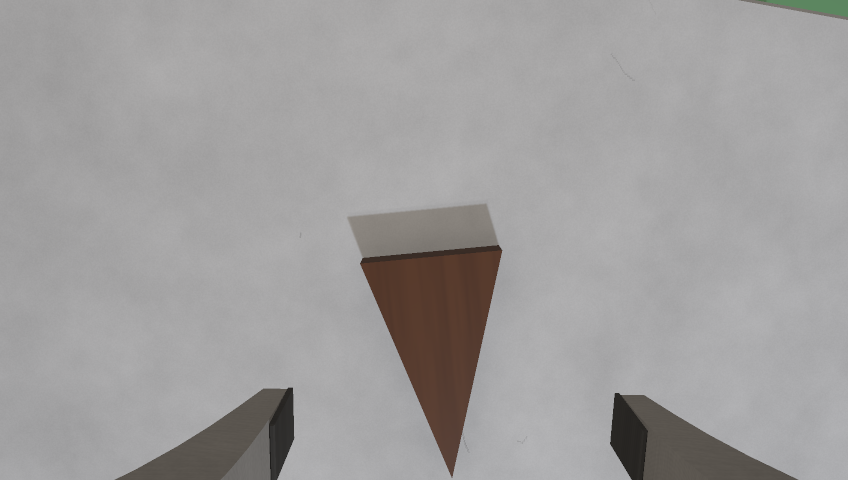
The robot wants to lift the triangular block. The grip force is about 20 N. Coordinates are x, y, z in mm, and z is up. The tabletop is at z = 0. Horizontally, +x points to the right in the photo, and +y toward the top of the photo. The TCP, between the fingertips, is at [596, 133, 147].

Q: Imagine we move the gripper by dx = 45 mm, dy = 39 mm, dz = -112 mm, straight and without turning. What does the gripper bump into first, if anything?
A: Nothing

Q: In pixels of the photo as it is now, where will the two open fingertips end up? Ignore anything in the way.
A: [446, 211] and [635, 215]

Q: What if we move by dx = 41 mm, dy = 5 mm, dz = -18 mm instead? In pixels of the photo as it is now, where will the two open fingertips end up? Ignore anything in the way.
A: [446, 366] and [731, 371]

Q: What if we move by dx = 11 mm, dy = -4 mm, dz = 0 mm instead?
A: [334, 426] and [650, 431]
